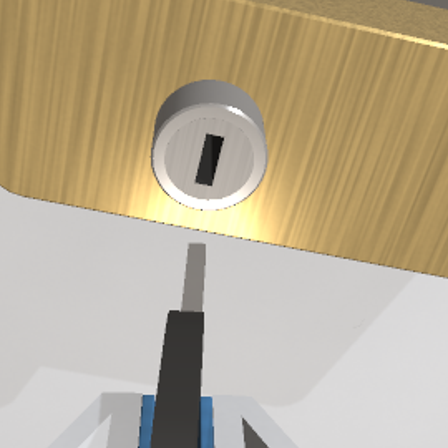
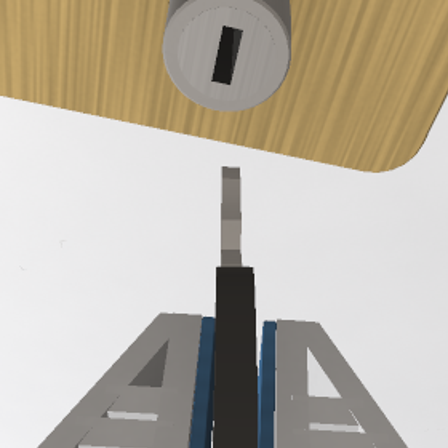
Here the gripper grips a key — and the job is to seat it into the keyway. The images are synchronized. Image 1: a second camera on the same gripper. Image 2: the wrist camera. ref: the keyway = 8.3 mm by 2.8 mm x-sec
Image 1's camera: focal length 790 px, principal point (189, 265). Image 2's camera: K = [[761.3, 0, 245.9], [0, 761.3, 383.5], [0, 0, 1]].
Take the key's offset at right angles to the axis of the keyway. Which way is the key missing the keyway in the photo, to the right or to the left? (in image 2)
It's missing it to the right.
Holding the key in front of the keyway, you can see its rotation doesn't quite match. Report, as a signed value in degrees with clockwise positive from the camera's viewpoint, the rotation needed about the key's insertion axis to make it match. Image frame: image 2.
+10 degrees
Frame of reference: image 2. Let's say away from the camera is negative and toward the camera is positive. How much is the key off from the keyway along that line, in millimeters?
+1 mm
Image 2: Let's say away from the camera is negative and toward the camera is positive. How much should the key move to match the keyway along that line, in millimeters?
-1 mm
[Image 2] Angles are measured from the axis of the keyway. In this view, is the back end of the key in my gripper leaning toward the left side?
No
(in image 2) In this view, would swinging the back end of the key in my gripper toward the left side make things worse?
No
